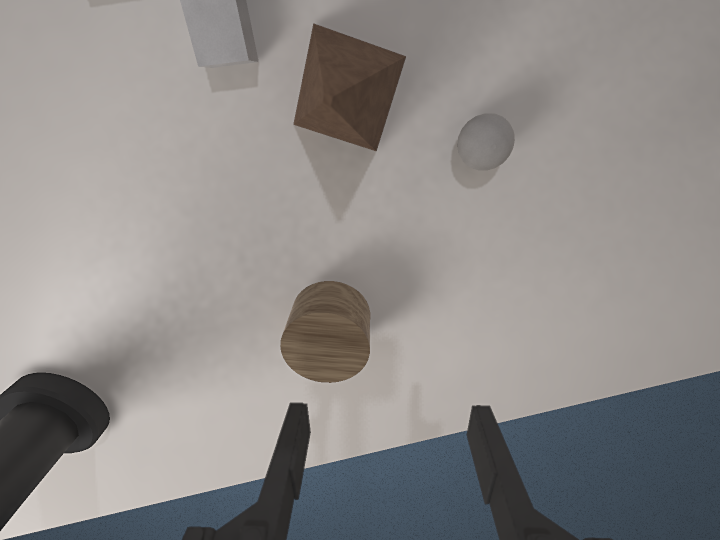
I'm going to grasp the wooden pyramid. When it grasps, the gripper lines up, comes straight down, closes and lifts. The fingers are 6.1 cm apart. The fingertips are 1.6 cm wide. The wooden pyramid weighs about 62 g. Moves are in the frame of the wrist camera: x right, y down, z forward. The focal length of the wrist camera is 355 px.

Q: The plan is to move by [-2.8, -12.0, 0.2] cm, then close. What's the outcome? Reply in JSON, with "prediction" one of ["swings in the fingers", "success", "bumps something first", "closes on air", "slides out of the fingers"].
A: {"prediction": "success"}
